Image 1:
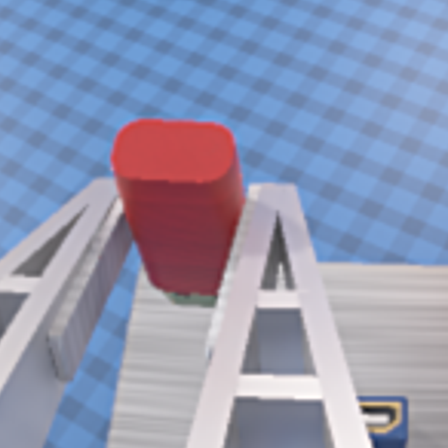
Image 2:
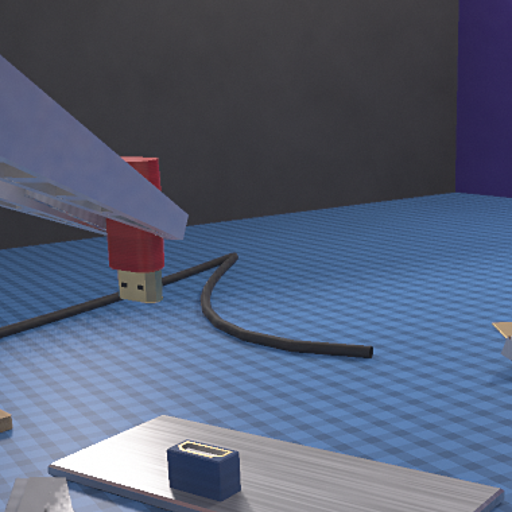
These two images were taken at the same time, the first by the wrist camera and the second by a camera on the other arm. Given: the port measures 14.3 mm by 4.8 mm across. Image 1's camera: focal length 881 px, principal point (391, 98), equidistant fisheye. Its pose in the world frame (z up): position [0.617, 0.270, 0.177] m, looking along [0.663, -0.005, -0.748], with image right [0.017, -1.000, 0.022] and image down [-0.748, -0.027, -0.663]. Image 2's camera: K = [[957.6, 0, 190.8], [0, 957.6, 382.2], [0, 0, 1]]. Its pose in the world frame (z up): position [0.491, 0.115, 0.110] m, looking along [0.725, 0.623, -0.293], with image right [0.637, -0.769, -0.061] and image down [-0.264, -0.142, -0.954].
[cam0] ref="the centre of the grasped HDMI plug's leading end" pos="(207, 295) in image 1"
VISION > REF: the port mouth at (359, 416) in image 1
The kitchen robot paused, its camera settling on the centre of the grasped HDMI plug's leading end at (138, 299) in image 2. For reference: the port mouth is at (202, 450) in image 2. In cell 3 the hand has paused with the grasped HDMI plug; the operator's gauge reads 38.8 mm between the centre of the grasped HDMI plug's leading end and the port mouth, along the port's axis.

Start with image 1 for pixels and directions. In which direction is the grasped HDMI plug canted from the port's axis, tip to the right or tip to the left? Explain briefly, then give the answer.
Tip at (207, 295)
30 mm back along its center line: (181, 189)
If it were straight, that would be at (173, 186)
The difference has a component of 7.3 px to the right
At about 7.51 px/mm, that's 7.3 / 7.51 = 1.0 mm
Its tail end leans asin(1.0 / 30) = 2° that way, so its tip points to the left
So: left
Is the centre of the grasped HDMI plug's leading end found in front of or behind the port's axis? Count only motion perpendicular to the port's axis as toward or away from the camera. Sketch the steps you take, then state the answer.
Image 1: tip at (207, 295), port at (359, 416)
Image 2: tip at (138, 299), port at (202, 450)
Let g be the gap along the axis, d the offset away from image 1's camera, and s the offset to the right in image 1
s ≈ -22.2 mm
In image 1 it looks 19.5 mm out along the axis: 0.35 g + 0.92 d + 0.17 s = 19.5
In image 2 it looks 43.1 mm out along the axis: 0.93 g + 0.32 d - 0.16 s = 43.1
Solving: g = 38.9 mm, d = 10.5 mm
So: behind
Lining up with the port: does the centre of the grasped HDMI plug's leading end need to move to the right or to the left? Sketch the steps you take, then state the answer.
Tip at (207, 295), port at (359, 416)
Gap along the axis ≈ 38.8 mm
Pushed straight in, it lands at (237, 388)
Its miss has a component of 113.9 px to the left
Scale that way ≈ 5.14 px/mm
Offset = 113.9 / 5.14 = 22.2 mm
So: right
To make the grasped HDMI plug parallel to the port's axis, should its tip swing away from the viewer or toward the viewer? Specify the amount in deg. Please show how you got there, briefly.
Tip at (207, 295)
30 mm back along its center line: (181, 189)
If it were straight, that would be at (173, 186)
The difference has a component of 3.8 px toward the viewer
At about 6.05 px/mm, that's 3.8 / 6.05 = 0.6 mm
Its tail end leans asin(0.6 / 30) = 1° that way, so its tip points away from the viewer
So: toward, 1°
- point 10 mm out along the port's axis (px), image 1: (358, 397)
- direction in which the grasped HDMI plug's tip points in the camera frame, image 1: [-0.06, 0.65, 0.76]
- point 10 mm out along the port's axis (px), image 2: (200, 415)
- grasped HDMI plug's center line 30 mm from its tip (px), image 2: (132, 191)
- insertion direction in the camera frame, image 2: [0.06, 0.95, 0.29]
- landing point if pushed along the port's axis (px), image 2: (148, 429)
